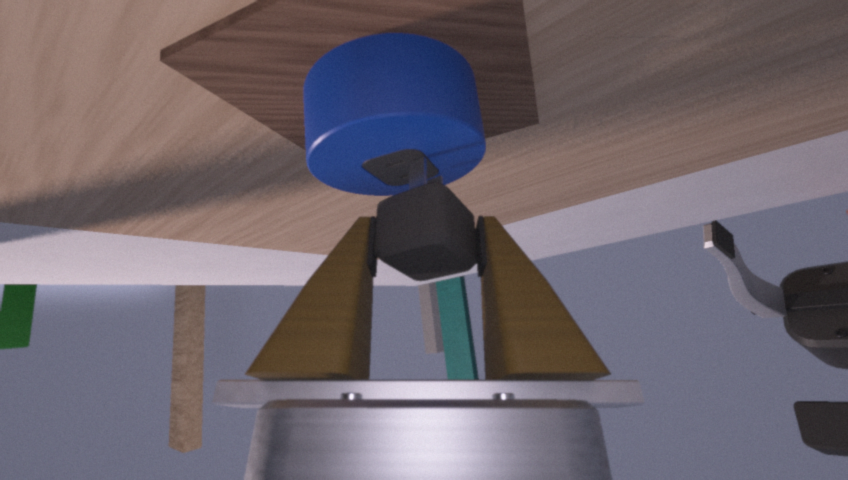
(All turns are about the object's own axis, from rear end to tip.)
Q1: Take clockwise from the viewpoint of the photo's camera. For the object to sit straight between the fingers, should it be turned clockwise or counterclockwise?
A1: clockwise

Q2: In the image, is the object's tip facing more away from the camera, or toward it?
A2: away

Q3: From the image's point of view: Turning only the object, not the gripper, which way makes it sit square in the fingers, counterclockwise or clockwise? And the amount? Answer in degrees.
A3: clockwise, 31 degrees

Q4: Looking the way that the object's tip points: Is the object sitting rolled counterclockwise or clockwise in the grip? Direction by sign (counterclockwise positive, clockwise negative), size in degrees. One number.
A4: 31
